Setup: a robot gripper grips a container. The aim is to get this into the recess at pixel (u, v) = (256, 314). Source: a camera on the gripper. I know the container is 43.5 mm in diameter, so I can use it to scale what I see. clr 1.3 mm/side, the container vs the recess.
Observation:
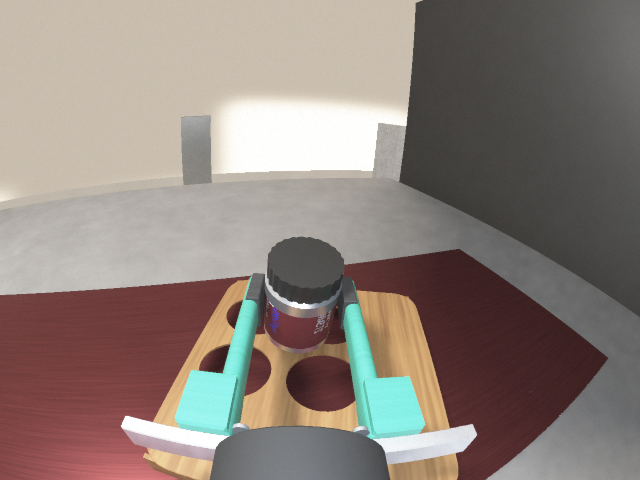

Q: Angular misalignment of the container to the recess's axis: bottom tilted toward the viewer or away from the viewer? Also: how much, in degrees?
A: 13° away
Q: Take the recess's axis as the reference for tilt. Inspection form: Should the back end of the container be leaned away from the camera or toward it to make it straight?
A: The back end should be leaned 13° away from the camera.
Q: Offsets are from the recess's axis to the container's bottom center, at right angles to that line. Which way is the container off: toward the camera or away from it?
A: Toward the camera, 29.0 mm.
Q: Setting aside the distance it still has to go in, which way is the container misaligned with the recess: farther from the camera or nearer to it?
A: Nearer
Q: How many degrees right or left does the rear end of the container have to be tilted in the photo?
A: 3° left.
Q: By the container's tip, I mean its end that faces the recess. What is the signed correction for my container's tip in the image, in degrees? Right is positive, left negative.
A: 3°
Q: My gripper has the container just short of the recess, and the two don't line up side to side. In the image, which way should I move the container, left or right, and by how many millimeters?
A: Left, 28.5 mm
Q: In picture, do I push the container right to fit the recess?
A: No
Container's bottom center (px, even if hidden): (296, 327)
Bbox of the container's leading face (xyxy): [267, 305, 325, 352]
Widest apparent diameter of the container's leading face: 59 px
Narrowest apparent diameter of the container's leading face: 47 px
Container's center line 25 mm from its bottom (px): (300, 303)
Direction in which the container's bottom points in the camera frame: [-0.14, 0.79, 0.60]
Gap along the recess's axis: 11.9 mm
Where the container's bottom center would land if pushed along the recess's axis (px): (296, 339)
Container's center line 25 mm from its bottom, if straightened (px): (297, 297)
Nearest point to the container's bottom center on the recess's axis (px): (255, 302)
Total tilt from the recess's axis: 13°
